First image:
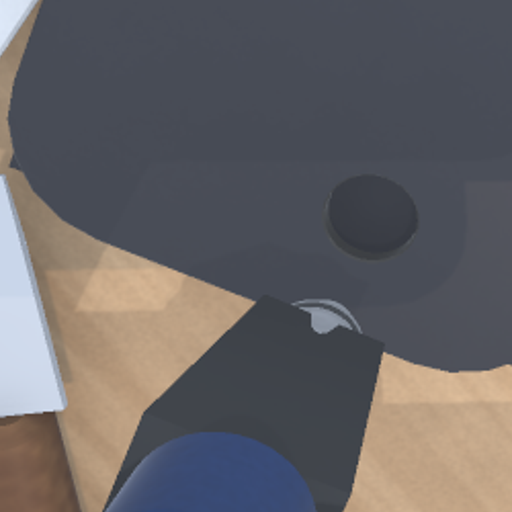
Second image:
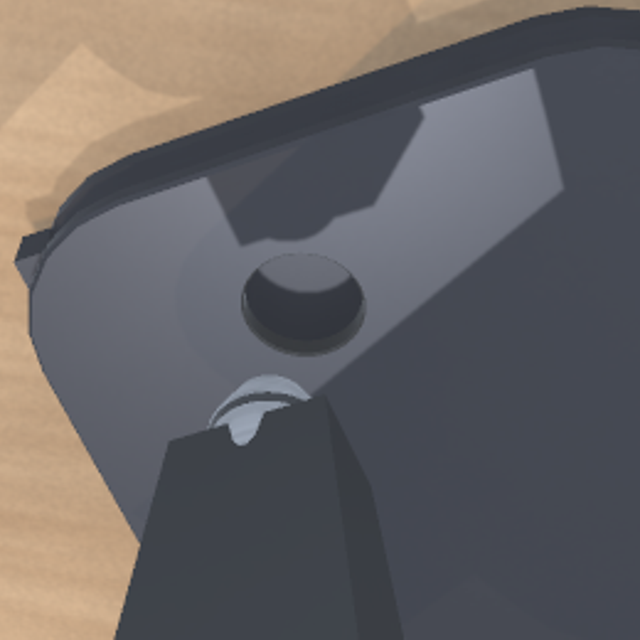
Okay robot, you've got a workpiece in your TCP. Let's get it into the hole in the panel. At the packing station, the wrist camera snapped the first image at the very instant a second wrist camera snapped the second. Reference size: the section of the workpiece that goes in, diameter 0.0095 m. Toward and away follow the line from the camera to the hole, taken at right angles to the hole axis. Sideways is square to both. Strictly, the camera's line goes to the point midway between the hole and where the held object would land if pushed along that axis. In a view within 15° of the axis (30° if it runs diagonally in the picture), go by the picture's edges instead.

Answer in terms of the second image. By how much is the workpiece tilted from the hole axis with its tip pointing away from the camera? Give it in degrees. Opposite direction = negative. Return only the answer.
-1
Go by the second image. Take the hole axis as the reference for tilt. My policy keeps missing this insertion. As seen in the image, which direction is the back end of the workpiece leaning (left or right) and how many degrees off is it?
Right, 2 degrees
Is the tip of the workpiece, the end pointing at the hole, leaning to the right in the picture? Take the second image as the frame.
No
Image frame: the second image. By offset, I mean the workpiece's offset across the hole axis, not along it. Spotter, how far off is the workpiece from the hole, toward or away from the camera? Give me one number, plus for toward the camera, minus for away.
+3.0 mm
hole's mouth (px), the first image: (370, 218)
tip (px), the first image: (325, 326)
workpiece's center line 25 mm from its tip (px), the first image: (243, 475)
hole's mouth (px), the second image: (303, 305)
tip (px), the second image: (271, 406)
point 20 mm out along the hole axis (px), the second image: (295, 461)
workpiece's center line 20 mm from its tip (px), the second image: (267, 612)
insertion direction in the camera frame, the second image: [0.12, -0.39, 0.91]
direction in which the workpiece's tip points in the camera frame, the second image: [0.09, -0.41, 0.91]
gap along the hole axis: 17.5 mm
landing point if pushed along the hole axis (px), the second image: (280, 275)
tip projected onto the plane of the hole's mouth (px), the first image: (364, 247)
